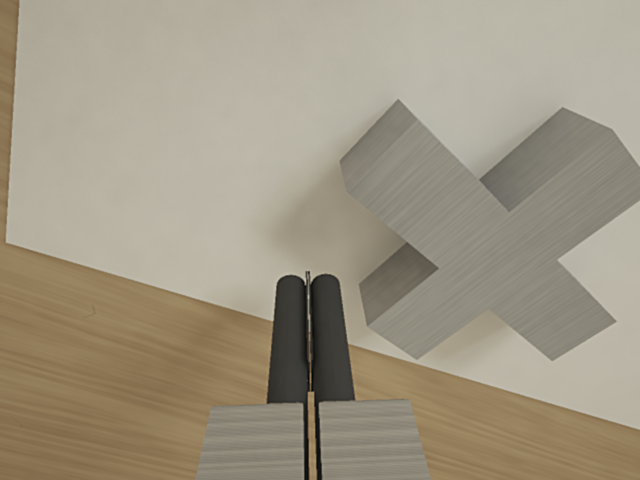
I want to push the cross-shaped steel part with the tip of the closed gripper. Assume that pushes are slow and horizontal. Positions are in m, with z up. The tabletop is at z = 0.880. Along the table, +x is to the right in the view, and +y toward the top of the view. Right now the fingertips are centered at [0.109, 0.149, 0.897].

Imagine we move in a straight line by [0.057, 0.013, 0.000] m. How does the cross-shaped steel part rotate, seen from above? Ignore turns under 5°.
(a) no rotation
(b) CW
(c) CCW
a

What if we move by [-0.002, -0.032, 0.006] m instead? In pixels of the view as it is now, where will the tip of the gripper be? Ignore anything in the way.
[303, 366]

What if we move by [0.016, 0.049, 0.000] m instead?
[364, 141]

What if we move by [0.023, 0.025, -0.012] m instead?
[377, 199]

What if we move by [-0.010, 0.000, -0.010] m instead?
[279, 269]
